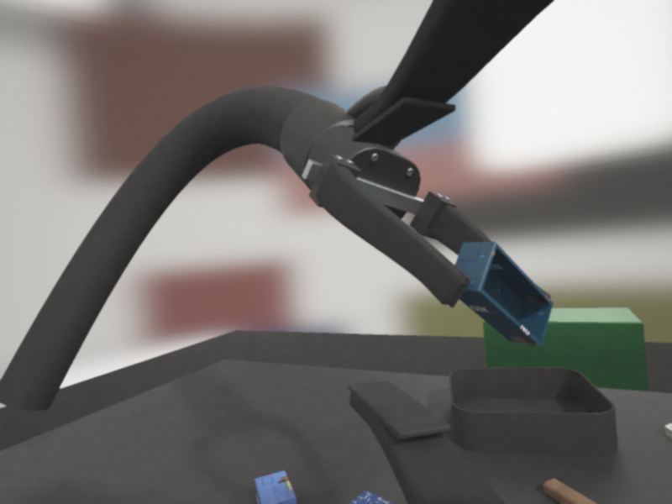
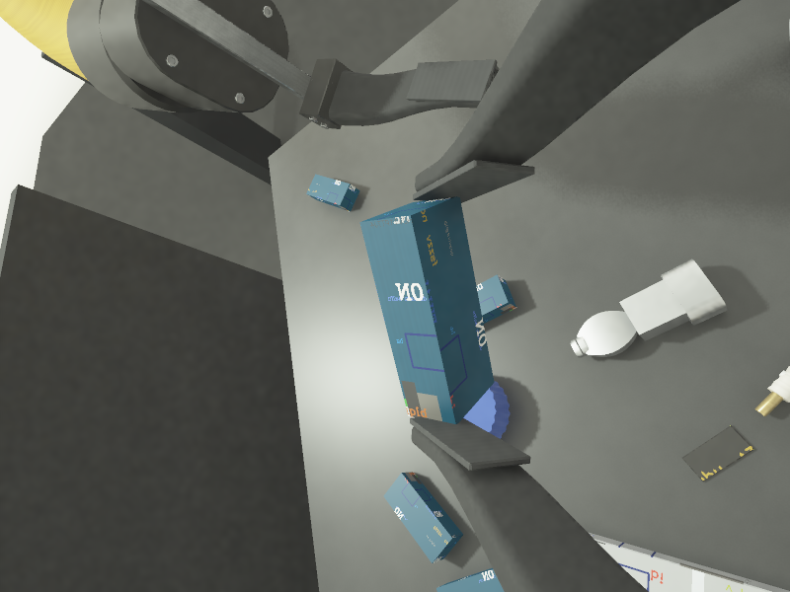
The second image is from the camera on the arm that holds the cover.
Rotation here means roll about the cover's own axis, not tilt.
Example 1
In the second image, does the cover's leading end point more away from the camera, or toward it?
away

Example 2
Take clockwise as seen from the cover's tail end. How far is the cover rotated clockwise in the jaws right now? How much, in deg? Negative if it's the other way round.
-21.2
